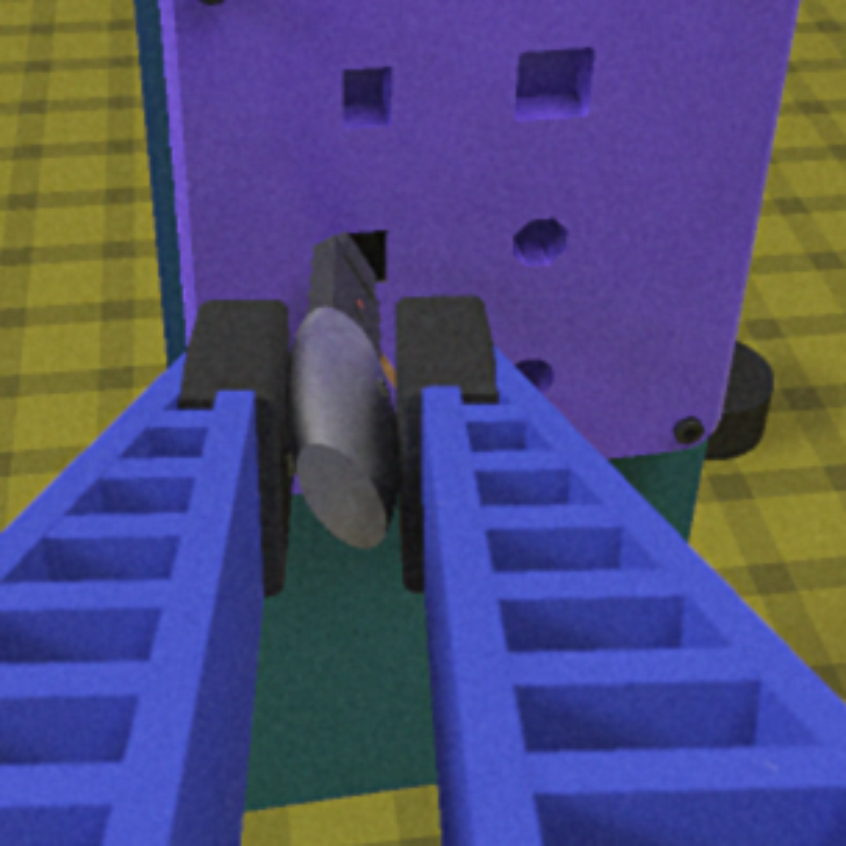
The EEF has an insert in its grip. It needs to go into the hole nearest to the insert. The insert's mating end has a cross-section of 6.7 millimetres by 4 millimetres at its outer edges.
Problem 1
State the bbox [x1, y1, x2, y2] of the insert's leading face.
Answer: [318, 229, 375, 289]
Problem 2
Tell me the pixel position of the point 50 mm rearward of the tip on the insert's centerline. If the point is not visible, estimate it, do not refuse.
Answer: (342, 447)
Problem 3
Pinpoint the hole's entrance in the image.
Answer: (366, 258)
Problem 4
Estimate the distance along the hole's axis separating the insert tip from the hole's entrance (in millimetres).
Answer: 3.3 mm
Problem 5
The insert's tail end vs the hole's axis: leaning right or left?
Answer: Left
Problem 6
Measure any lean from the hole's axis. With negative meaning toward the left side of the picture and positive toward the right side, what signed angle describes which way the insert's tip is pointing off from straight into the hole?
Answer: +5°
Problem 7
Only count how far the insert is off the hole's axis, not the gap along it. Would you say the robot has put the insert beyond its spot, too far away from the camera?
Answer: No
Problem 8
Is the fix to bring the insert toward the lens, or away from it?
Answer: Away from the lens, 3.0 mm.
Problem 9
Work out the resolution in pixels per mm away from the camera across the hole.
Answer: 6.5
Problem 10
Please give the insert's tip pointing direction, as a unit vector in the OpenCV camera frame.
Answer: [-0.02, -0.33, 0.94]
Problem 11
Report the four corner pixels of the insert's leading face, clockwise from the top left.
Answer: (318, 245), (346, 229), (375, 273), (347, 289)
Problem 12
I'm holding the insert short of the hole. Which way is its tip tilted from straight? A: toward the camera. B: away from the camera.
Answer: B
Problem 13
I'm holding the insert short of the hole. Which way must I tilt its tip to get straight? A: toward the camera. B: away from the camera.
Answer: A
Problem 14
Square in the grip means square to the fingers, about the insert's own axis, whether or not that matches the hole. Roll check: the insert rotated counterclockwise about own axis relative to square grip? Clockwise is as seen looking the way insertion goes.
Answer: Yes
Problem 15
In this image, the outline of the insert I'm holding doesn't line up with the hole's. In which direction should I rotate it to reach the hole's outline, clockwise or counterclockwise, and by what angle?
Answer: Clockwise, 30°.
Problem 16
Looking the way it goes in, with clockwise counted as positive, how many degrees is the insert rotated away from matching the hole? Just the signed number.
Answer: -30
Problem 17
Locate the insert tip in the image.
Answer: (346, 259)
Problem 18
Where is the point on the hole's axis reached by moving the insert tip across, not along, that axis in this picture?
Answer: (370, 273)
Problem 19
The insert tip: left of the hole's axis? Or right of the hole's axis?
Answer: Left
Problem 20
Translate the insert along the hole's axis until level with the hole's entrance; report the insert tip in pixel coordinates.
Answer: (342, 244)
